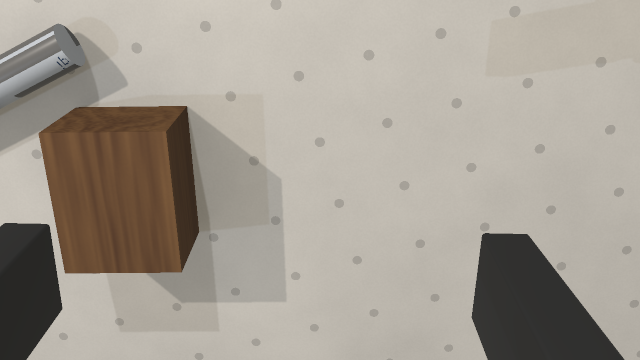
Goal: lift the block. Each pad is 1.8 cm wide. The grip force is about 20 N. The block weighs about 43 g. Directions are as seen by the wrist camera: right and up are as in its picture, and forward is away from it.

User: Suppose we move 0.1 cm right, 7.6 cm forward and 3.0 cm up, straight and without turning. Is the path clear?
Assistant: Yes

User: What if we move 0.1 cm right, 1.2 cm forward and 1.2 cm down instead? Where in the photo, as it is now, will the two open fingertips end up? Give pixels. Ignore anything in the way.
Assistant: (86, 317) and (466, 325)

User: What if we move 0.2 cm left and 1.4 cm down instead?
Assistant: (46, 345) and (466, 354)

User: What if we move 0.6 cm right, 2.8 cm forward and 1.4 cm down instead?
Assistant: (134, 313) and (473, 321)

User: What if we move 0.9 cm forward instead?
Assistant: (75, 262) and (464, 270)

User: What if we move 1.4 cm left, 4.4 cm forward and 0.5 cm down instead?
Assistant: (75, 265) and (379, 271)
